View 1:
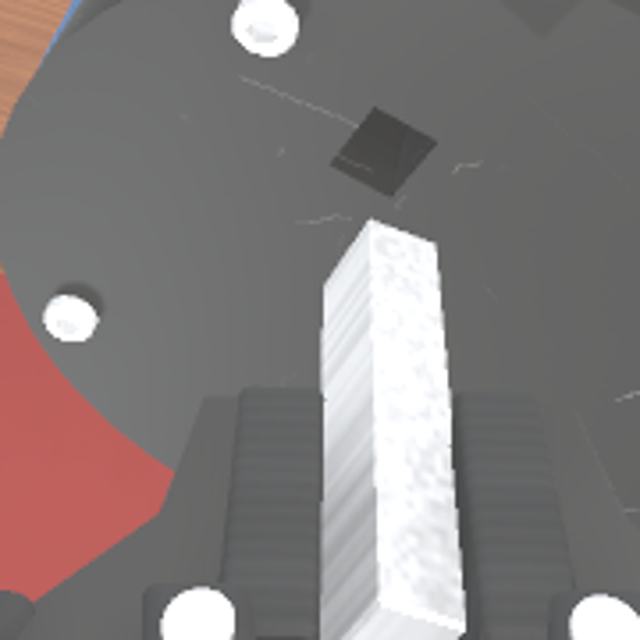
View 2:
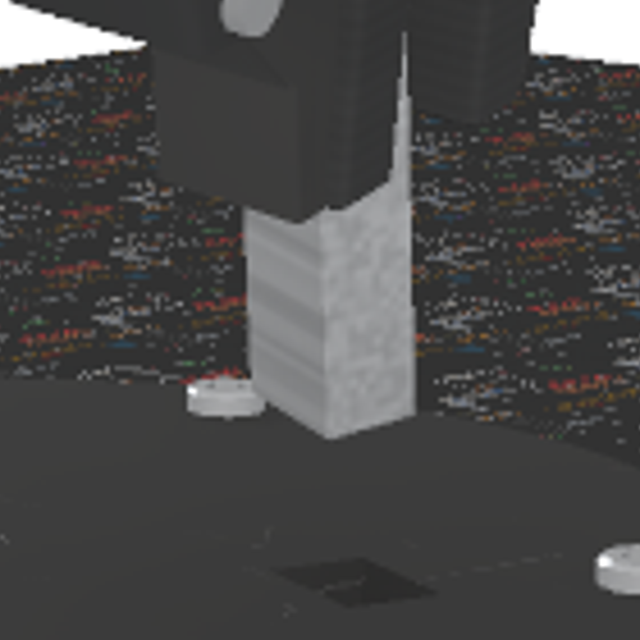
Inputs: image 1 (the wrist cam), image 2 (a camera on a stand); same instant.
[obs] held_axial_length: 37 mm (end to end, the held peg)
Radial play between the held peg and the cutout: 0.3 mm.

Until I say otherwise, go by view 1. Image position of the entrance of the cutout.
(382, 153)

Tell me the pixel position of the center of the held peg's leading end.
(378, 263)

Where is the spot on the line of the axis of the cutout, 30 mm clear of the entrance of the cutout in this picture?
(323, 399)

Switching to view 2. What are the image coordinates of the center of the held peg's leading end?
(332, 406)

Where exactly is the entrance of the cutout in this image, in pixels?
(355, 582)

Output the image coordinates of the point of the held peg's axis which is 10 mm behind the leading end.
(328, 281)

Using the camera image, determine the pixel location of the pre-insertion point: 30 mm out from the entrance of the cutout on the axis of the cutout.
(363, 185)

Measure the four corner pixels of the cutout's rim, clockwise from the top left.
(269, 570), (362, 557), (443, 594), (347, 607)

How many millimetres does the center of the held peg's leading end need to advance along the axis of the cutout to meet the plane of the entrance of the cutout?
13.7 mm

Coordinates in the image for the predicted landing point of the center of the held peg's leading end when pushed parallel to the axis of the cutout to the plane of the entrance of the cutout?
(328, 586)

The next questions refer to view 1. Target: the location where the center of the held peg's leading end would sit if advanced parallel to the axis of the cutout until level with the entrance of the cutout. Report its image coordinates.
(400, 163)

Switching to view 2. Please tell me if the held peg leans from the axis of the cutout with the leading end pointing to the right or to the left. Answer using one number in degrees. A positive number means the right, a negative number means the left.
2

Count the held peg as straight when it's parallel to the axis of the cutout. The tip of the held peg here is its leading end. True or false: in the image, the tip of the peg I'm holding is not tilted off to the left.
True

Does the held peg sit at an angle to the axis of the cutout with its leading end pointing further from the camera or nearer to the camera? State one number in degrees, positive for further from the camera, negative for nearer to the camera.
12

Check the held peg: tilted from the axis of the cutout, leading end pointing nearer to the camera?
no

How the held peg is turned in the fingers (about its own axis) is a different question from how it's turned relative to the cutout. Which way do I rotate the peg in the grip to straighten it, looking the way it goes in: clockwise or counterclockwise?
counterclockwise

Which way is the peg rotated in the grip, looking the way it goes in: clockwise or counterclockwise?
clockwise

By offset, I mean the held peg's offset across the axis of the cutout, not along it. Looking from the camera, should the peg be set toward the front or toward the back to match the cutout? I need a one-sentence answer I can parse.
It should be set toward the back.

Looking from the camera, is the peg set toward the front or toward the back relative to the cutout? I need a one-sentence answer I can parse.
It is set toward the front.

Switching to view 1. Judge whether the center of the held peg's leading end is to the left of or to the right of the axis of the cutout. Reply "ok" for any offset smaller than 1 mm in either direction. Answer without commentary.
right

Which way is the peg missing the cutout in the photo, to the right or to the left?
It's missing it to the right.
